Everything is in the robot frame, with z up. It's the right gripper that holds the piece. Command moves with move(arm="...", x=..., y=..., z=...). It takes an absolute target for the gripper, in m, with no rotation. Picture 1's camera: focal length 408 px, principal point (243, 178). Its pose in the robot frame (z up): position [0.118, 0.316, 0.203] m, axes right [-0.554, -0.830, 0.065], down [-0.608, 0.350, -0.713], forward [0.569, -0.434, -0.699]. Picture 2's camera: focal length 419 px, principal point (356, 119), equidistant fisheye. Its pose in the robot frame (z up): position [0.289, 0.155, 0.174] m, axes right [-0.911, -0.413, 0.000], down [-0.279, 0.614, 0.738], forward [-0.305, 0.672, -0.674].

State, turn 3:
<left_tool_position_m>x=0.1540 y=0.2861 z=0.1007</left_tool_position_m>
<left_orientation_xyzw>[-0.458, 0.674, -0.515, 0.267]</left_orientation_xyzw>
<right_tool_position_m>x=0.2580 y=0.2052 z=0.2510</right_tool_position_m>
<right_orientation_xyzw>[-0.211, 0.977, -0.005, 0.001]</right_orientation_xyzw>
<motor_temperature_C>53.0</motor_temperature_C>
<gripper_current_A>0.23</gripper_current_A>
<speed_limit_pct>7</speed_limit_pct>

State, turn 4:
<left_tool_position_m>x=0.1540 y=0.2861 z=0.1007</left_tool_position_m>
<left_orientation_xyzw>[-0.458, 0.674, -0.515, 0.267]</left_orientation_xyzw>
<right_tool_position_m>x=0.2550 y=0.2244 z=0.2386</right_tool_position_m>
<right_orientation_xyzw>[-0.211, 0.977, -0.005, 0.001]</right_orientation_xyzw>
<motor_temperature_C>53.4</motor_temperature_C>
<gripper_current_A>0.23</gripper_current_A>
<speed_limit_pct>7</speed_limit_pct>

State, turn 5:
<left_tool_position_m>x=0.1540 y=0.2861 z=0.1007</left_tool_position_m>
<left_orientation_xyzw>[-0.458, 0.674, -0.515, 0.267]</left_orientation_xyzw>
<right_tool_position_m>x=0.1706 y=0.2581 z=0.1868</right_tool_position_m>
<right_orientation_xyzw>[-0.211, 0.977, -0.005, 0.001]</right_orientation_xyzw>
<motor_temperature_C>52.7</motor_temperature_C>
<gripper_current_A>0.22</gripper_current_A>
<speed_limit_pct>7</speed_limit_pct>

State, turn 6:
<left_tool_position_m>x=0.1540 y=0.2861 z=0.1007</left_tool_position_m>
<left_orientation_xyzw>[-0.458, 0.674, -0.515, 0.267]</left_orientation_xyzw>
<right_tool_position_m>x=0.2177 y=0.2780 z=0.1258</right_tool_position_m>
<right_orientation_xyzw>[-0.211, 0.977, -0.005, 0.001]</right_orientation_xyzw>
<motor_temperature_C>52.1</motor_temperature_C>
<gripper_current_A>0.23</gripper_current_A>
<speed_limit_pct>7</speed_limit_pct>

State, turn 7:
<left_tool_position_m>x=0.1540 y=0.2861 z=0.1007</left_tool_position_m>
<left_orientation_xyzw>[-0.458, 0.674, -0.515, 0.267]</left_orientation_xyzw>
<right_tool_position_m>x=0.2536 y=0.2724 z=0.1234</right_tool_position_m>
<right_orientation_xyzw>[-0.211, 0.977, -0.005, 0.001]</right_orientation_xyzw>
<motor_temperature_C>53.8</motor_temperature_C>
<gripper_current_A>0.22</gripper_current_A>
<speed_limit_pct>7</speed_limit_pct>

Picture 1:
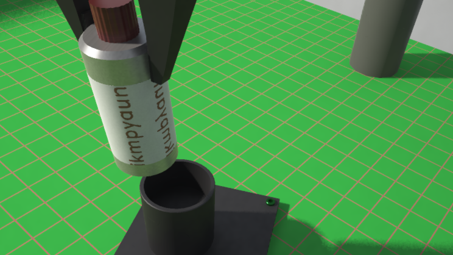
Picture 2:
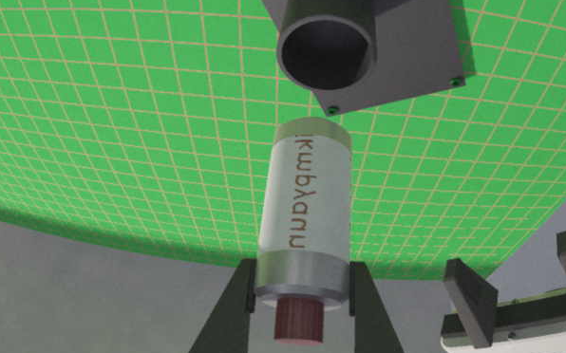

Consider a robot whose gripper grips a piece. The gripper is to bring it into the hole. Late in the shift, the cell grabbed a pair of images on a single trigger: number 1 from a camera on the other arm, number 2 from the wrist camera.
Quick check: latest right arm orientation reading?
[-0.211, 0.977, -0.005, 0.001]
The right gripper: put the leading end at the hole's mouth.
move(arm="right", x=0.2561, y=0.2572, z=0.0960)
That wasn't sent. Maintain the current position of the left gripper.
move(arm="left", x=0.1540, y=0.2861, z=0.1007)
